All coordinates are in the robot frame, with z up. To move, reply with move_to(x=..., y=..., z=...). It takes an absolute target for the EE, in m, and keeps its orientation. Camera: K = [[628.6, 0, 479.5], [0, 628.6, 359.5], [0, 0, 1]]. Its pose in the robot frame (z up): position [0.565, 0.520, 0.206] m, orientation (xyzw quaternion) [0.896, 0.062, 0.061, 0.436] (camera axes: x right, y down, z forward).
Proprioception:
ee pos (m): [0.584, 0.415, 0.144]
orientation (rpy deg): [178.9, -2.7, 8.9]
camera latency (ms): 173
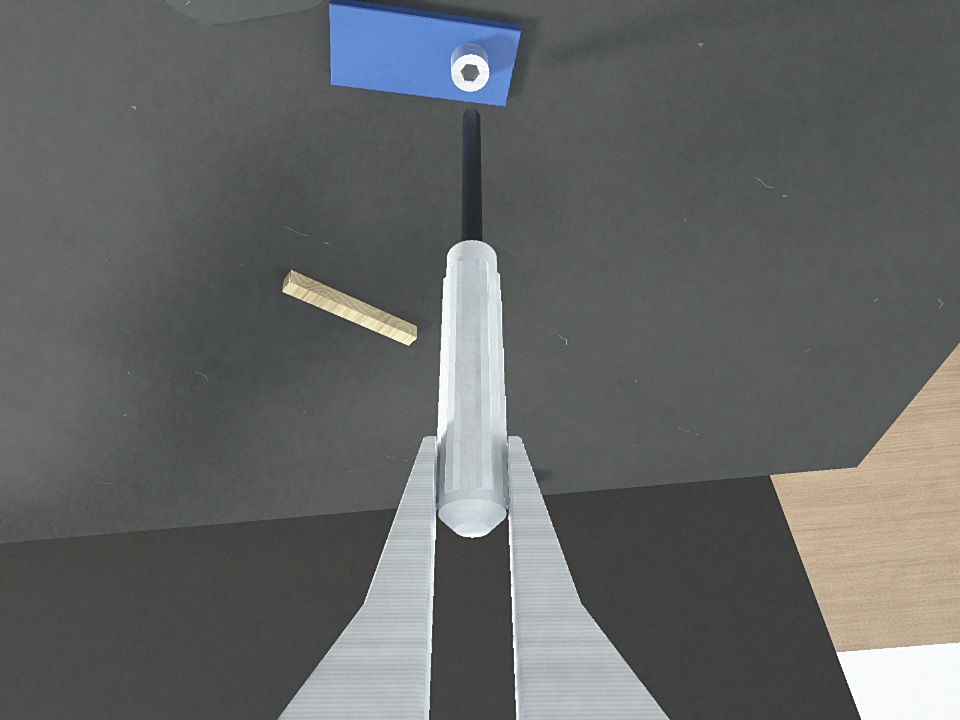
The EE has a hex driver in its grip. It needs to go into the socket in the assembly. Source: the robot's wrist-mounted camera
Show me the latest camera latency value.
173 ms

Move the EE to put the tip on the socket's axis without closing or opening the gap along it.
move_to(x=0.583, y=0.424, z=0.144)

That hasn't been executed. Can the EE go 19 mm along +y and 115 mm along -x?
move_to(x=0.469, y=0.434, z=0.144)
